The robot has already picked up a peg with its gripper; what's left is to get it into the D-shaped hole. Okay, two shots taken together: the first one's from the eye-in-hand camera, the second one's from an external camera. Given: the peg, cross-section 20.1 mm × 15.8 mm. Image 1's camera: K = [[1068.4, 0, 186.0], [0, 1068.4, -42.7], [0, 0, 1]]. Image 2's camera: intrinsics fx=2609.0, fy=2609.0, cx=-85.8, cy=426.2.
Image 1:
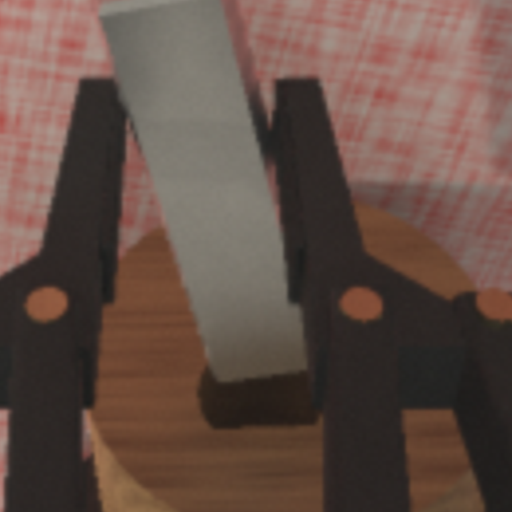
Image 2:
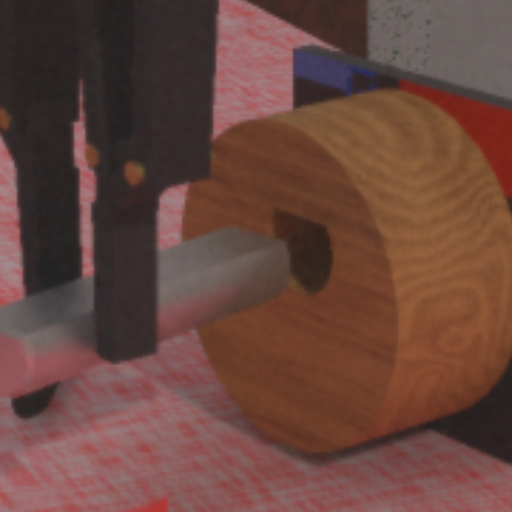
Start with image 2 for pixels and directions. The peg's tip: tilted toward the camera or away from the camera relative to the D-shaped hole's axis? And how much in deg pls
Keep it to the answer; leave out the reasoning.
Away, 9°

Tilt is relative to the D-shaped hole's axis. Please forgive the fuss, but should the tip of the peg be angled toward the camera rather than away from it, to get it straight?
Yes

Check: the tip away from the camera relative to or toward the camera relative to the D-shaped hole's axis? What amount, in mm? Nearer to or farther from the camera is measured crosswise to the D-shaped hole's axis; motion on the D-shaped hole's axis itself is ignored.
Away, 1 mm

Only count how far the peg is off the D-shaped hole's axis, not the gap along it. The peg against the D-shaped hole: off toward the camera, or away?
away

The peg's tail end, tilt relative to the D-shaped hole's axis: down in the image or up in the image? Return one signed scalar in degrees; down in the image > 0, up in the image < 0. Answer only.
4

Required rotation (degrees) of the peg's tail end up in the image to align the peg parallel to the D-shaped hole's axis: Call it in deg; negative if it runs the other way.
4
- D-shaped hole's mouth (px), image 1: [261, 391]
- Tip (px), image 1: [266, 351]
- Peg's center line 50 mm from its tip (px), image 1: [205, 139]
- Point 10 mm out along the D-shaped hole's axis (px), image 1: [260, 355]
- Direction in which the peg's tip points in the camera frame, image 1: [0.22, 0.83, 0.52]
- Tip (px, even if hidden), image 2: [260, 256]
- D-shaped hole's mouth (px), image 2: [299, 246]
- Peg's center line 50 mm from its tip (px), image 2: [101, 314]
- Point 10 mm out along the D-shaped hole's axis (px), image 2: [264, 255]
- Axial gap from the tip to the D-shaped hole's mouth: 10 mm
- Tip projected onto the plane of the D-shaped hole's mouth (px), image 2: [296, 246]
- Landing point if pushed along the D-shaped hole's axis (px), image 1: [267, 389]

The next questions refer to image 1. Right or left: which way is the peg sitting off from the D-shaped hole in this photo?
right

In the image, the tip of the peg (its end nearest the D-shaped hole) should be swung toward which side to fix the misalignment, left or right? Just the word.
left

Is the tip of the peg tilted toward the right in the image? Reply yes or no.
yes
